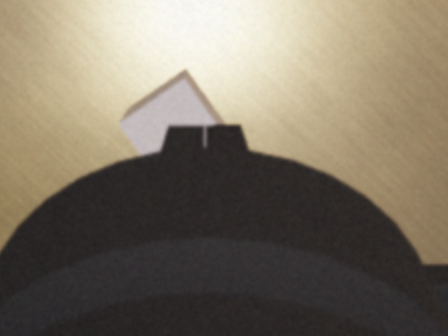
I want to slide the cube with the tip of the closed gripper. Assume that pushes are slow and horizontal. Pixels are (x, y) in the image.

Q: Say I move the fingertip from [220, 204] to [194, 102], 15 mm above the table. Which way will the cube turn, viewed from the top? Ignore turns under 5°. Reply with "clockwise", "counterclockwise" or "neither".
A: counterclockwise
